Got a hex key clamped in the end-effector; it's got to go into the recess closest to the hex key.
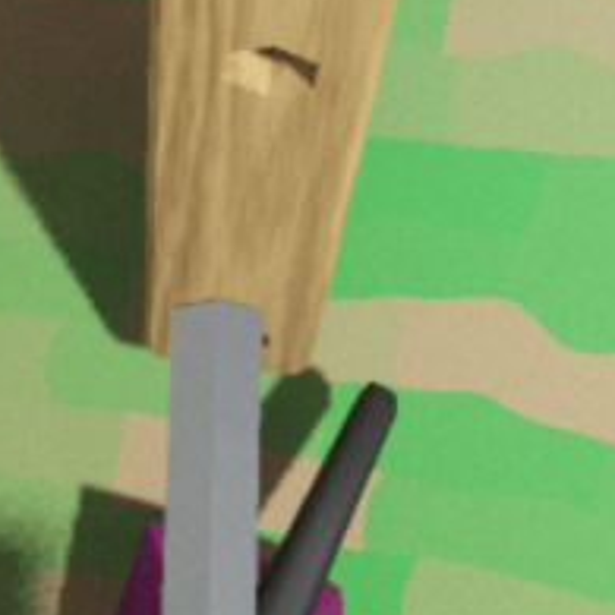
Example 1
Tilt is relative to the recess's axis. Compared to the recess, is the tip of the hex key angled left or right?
Left.
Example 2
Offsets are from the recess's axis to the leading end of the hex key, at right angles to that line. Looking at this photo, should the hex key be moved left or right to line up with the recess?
It should be moved right.
